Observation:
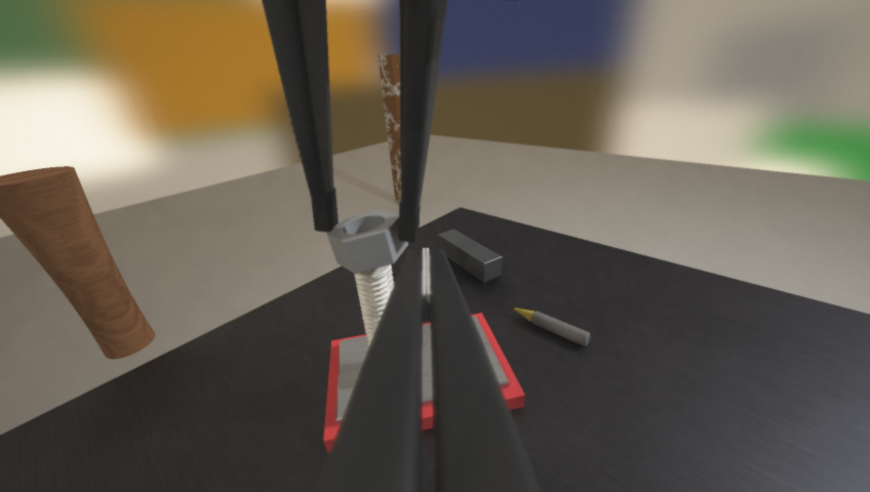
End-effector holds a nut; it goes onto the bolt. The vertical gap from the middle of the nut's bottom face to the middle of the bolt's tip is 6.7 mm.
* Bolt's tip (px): [372, 266]
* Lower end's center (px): [373, 254]
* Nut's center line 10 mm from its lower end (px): [368, 237]
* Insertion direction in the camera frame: [0.06, 0.88, 0.47]
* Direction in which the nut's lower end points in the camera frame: [0.18, 0.88, 0.45]
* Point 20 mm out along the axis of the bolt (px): [366, 231]
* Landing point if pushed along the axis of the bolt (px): [375, 265]
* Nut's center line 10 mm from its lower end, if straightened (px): [370, 236]
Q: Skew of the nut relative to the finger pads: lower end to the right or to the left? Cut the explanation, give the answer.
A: Right
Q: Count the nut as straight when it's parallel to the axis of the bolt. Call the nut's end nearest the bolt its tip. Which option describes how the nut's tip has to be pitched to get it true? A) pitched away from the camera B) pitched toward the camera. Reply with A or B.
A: A
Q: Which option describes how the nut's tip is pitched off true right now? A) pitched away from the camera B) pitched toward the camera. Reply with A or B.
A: B
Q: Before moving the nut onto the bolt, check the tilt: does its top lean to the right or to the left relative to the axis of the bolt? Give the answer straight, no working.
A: Left
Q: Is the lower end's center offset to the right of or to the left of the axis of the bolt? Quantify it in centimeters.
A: 0.15 cm right
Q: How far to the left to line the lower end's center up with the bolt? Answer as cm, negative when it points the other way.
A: 0.15
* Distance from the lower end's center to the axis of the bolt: 0.15 cm
